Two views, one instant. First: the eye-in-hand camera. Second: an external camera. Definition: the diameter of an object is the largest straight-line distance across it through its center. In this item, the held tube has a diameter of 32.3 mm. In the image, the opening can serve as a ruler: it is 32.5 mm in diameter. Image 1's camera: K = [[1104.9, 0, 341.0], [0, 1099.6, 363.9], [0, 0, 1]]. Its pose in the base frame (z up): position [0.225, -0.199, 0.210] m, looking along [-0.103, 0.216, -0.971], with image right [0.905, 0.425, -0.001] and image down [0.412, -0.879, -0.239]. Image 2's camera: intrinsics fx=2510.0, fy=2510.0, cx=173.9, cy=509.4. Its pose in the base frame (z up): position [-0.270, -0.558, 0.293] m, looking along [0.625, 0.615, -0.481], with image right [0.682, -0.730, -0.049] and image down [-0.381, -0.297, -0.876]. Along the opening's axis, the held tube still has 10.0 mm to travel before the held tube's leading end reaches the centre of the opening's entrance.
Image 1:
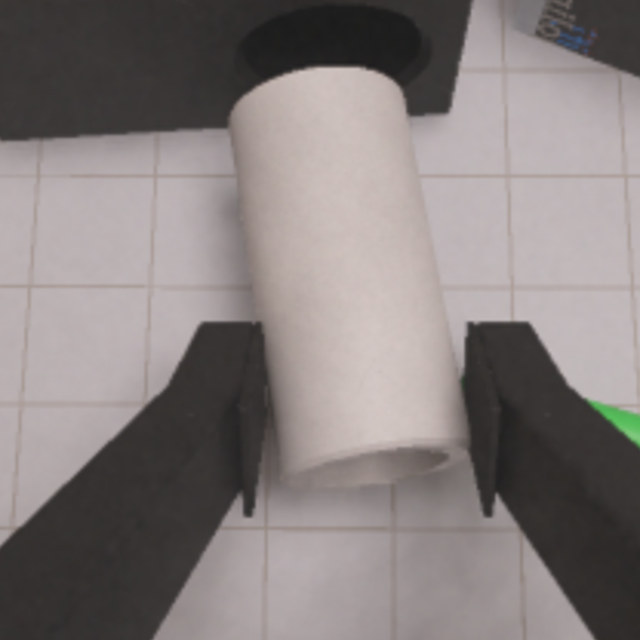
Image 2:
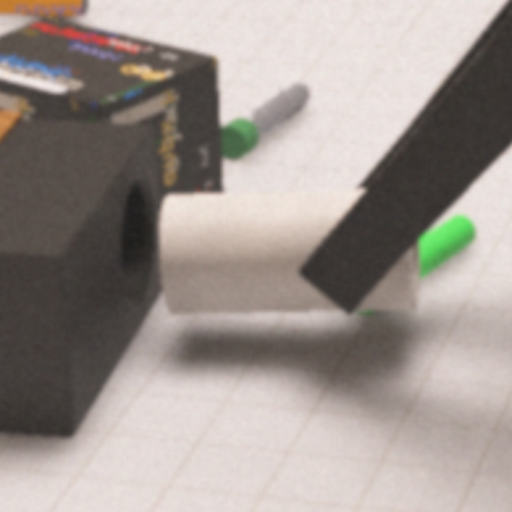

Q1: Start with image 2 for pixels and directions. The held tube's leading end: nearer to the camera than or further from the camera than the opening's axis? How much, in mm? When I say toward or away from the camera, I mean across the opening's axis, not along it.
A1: Nearer, 2.6 mm
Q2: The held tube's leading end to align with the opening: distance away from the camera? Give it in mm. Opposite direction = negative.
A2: 2.6
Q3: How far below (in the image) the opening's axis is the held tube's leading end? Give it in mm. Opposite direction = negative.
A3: 3.6
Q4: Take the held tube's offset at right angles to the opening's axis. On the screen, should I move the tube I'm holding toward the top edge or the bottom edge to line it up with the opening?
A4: top
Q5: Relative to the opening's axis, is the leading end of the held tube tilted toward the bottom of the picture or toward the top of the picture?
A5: Down
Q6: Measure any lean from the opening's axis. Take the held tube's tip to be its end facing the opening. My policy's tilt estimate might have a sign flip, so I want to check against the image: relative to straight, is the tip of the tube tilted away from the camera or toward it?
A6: The tip is tilted toward the camera.
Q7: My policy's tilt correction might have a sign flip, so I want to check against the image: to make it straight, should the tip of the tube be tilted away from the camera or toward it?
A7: The tip should be tilted away from the camera.
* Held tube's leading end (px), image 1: (316, 115)
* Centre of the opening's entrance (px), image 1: (333, 59)
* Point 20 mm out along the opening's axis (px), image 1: (341, 160)
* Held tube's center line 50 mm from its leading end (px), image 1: (361, 375)
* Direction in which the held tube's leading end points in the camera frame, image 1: [-0.16, -0.95, 0.28]
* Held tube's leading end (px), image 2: (170, 255)
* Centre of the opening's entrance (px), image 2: (138, 240)
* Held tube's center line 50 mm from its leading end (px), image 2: (354, 250)
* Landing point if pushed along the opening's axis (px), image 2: (135, 253)
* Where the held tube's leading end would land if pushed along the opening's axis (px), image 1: (313, 66)
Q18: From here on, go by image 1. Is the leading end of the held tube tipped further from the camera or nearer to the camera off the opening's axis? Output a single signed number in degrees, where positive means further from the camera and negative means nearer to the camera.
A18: 3
